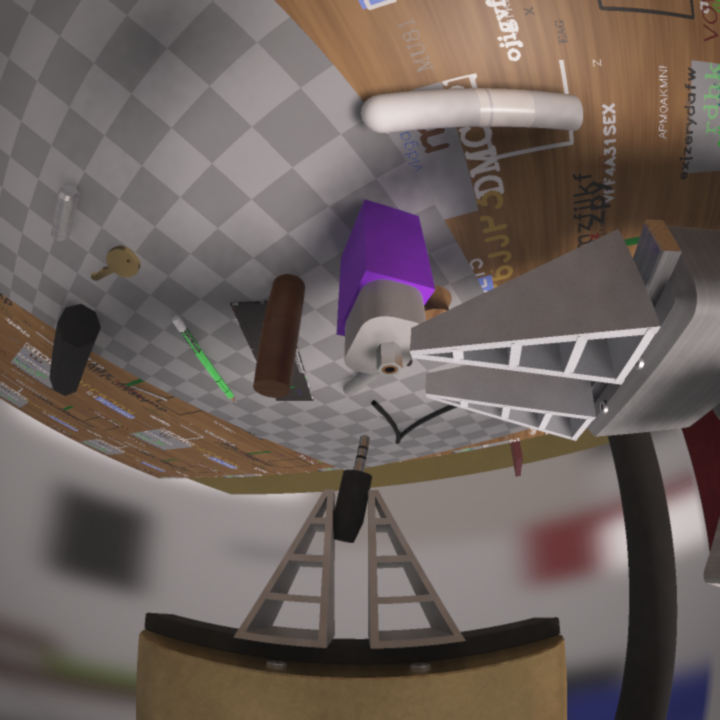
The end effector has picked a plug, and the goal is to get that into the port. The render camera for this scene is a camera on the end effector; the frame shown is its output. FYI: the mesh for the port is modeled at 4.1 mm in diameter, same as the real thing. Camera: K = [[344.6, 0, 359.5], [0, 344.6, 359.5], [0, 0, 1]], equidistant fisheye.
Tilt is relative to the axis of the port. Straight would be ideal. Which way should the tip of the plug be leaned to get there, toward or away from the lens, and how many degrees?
Toward the lens, 2°
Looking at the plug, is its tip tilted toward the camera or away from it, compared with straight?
away
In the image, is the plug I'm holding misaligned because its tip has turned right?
Yes
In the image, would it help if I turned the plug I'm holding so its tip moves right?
No
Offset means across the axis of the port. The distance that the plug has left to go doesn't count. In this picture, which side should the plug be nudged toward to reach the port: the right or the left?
It should be nudged toward the right.
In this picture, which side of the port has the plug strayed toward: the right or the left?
It has strayed toward the left.
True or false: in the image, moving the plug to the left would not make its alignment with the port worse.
False
